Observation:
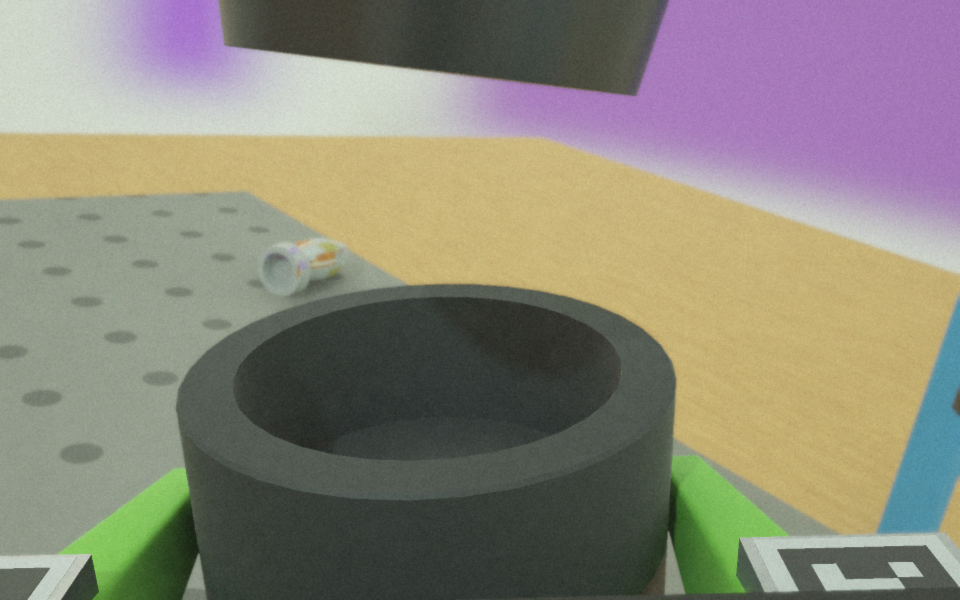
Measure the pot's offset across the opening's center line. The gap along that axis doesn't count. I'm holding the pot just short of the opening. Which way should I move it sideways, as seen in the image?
Left.
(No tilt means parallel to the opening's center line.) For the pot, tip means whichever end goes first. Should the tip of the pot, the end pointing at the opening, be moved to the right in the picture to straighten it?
Yes
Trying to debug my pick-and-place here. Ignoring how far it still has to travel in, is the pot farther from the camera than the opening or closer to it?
Closer
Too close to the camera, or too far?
Too close.
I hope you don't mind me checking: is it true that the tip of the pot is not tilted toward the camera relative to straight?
No
